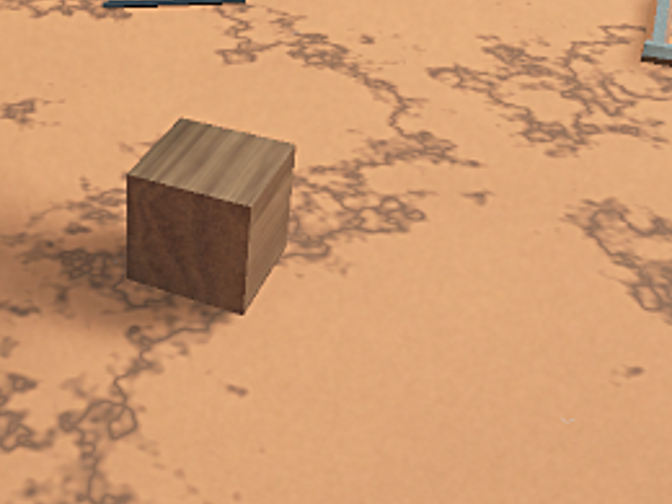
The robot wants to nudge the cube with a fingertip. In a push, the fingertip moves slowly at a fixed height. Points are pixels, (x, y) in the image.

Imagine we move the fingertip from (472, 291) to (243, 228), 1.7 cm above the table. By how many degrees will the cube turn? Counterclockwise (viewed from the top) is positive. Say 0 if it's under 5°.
-7
